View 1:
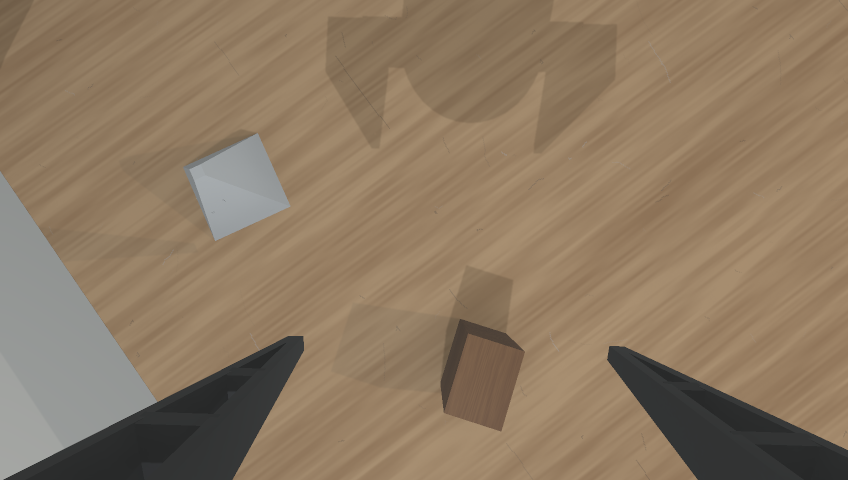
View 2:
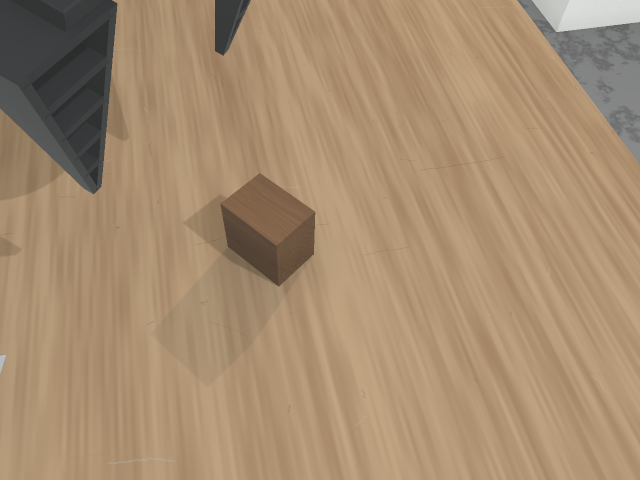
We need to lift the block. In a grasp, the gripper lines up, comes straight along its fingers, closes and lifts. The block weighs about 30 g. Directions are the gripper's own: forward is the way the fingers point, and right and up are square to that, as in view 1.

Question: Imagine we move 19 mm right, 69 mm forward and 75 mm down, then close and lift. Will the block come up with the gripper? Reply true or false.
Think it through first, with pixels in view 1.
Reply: Open fingertips: (389, 404) and (556, 409)
Their height above the table: 24 mm
Way in: clear.
The fingers overlap it by 16 mm from their tips.
They meet a corner or a slope.
That's too steep for friction to hold.
Answer: false
